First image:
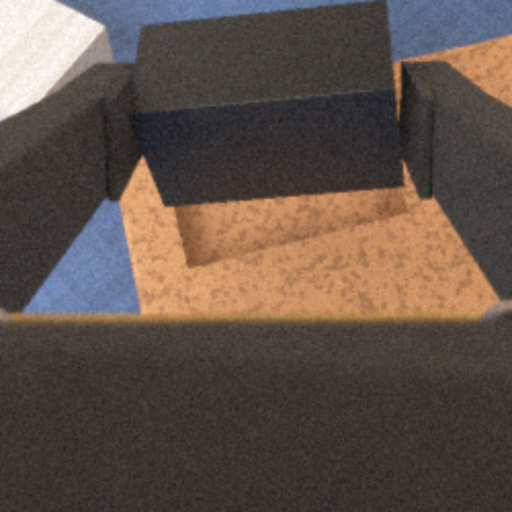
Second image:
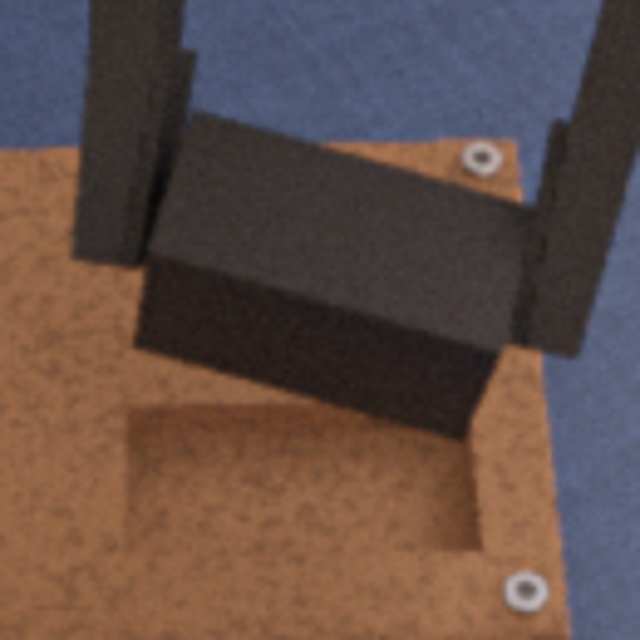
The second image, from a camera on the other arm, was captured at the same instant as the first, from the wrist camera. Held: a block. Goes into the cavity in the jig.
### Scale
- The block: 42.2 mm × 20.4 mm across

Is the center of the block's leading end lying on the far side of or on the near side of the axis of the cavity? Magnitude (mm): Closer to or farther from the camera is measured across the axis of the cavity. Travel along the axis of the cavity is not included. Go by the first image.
near side, 6 mm
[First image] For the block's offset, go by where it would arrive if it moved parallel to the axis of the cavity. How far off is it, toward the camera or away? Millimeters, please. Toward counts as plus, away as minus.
+6 mm
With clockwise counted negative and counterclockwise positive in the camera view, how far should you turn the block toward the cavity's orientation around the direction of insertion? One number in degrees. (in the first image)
+15°
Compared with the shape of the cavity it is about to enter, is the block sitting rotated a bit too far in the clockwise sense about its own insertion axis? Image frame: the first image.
Yes
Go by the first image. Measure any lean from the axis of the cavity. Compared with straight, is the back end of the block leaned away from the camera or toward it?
Away from the camera
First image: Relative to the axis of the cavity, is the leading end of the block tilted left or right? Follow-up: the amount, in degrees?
right, 9 degrees
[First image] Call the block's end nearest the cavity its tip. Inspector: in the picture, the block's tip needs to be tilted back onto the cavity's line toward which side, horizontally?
Left
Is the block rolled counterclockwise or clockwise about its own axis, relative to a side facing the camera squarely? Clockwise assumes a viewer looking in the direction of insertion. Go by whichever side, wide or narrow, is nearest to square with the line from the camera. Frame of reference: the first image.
clockwise
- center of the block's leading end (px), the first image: (283, 152)
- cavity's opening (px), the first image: (284, 188)
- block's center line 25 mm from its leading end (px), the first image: (260, 55)
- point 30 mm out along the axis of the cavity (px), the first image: (285, 110)
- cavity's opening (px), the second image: (300, 476)
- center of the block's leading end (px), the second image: (317, 325)
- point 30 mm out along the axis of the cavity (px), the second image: (305, 336)
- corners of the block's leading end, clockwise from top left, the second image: (174, 211), (497, 303), (462, 444), (131, 349)
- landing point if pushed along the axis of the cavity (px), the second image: (312, 441)
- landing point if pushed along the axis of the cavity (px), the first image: (283, 213)
